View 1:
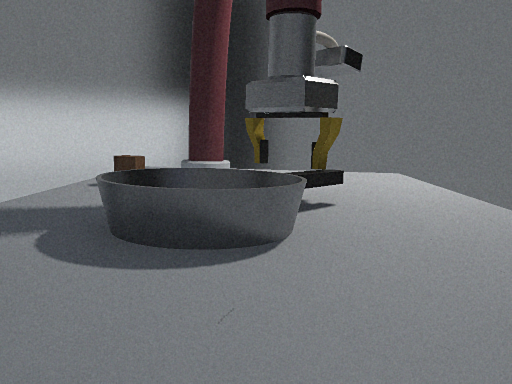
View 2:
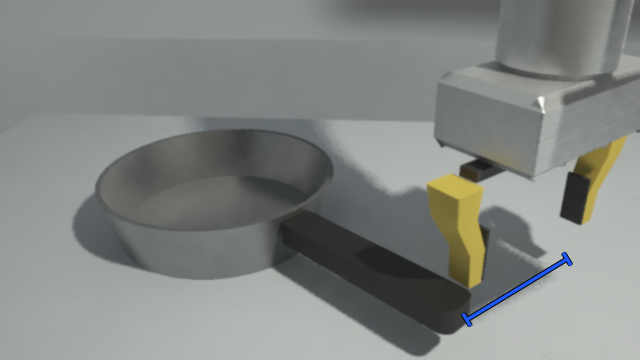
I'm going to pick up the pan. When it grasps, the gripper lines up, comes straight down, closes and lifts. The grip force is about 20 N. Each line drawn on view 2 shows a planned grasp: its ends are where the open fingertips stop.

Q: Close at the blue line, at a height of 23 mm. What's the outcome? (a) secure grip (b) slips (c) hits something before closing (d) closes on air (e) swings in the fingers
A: c
